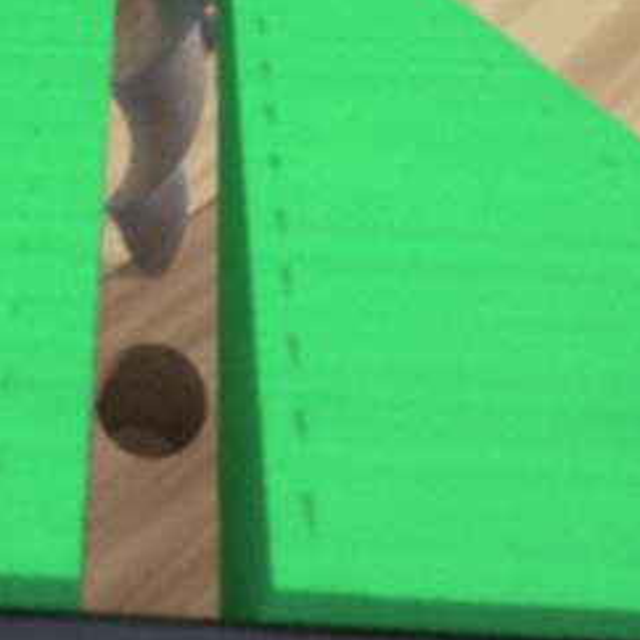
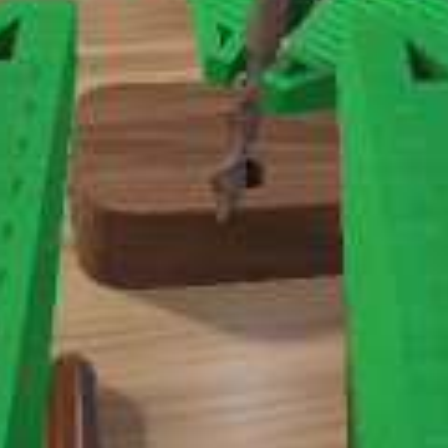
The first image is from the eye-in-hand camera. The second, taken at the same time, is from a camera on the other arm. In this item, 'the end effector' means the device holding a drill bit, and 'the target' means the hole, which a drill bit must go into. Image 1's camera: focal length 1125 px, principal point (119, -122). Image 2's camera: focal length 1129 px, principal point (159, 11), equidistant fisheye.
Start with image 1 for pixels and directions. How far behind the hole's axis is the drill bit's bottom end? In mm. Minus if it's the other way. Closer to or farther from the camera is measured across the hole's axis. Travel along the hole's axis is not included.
13
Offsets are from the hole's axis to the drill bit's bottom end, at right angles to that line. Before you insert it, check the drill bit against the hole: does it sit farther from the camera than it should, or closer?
Farther
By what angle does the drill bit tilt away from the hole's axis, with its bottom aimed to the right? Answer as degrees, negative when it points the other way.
1.3
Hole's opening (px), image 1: (151, 399)
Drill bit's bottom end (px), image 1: (142, 242)
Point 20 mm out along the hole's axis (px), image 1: (171, 293)
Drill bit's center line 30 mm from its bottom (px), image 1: (160, 45)
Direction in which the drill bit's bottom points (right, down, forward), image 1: [-0.03, 0.70, 0.72]
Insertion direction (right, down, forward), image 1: [-0.05, 0.70, 0.71]
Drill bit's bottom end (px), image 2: (222, 210)
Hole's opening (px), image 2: (247, 172)
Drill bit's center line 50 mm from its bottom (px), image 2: (263, 29)
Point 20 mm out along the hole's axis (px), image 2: (261, 106)
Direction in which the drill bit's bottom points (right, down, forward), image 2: [-0.12, 0.78, 0.61]
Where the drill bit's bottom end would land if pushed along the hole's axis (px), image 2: (222, 210)
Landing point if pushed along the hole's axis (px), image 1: (142, 243)
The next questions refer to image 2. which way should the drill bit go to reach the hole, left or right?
right
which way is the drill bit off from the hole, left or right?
left
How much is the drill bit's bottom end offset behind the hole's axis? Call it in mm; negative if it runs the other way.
-13
